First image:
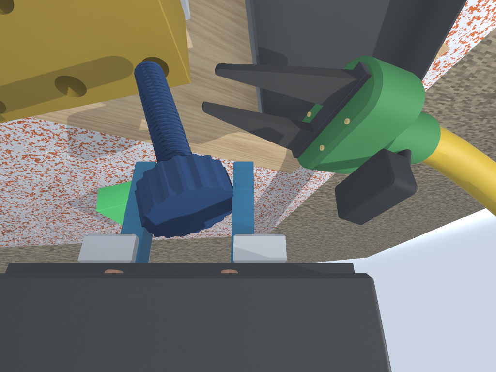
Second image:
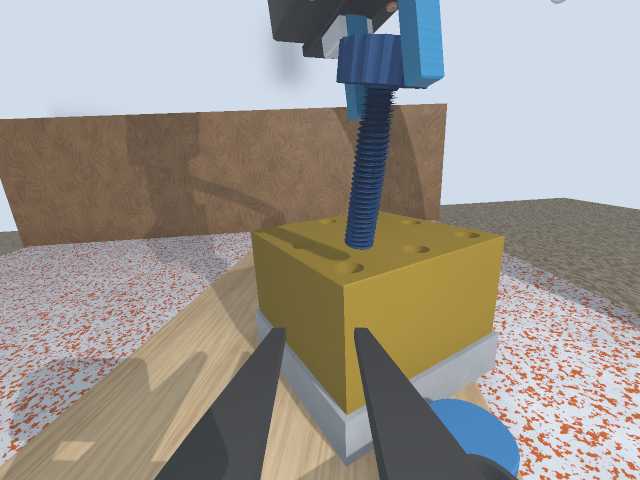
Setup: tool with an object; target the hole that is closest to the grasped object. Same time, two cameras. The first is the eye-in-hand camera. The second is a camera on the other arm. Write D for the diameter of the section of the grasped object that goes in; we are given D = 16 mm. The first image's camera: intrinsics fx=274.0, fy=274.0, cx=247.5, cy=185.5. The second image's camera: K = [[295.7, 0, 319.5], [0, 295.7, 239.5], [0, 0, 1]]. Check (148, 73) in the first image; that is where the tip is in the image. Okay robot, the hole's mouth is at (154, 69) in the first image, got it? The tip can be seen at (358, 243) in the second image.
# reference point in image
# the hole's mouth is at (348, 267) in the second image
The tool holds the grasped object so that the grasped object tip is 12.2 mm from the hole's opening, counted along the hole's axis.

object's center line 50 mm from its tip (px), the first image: (169, 138)
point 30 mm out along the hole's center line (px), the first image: (154, 105)
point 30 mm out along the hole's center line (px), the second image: (347, 213)
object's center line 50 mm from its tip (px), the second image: (372, 148)
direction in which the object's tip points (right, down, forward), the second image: [-0.07, 0.89, 0.44]
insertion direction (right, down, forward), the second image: [0.04, 0.96, 0.28]
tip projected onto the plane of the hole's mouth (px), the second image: (358, 264)
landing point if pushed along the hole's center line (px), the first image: (149, 58)

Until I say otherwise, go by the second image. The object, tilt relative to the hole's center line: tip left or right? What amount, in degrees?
left, 7°

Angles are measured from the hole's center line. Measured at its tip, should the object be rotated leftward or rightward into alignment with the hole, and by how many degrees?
Rightward, 7°

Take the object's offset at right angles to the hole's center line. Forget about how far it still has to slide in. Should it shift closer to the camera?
Yes

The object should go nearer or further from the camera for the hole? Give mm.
Nearer, 5 mm.

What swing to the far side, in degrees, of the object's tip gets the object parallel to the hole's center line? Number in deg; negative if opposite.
-9
